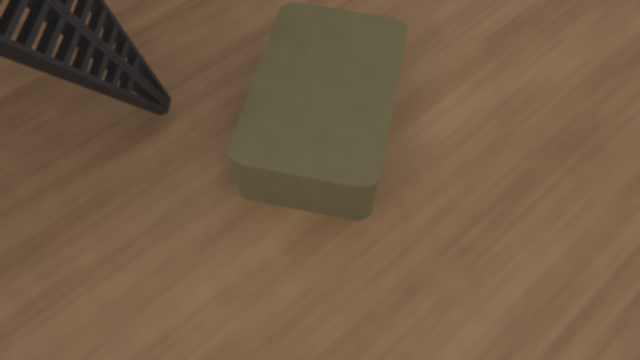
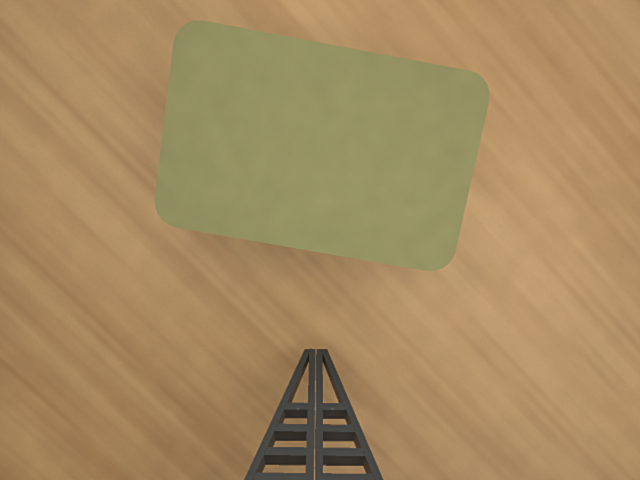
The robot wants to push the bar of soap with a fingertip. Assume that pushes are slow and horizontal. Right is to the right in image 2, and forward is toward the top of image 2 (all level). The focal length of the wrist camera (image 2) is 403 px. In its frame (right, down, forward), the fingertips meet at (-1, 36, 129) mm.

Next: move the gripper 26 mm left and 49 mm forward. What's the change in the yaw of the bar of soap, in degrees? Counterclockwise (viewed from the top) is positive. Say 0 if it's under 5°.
-14
